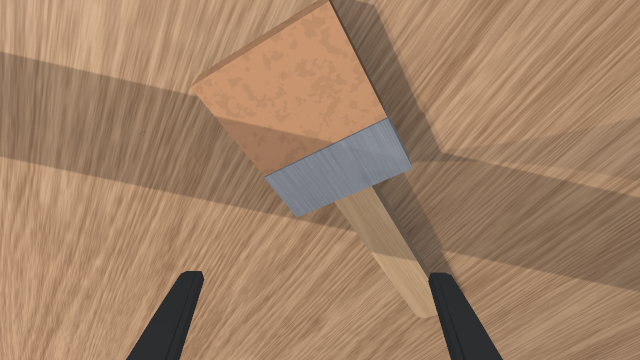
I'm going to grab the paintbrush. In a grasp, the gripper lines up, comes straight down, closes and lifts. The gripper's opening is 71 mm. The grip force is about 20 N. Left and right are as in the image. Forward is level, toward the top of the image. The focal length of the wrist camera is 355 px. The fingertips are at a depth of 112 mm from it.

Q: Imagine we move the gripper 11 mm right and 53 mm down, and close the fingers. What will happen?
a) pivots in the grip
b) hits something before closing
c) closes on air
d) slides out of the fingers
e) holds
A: e
